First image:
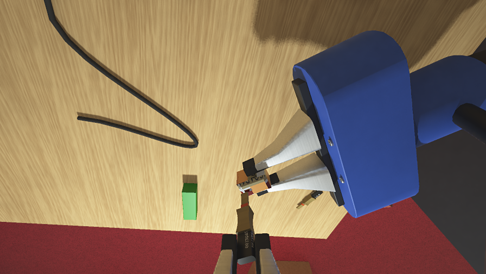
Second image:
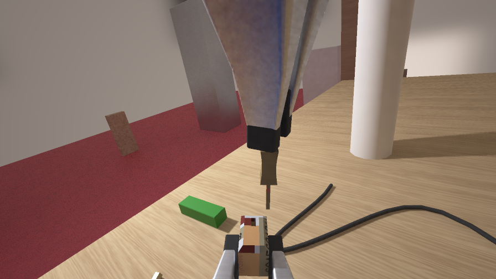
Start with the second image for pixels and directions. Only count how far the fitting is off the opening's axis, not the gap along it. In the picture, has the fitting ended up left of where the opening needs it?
No

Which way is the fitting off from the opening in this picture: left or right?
right
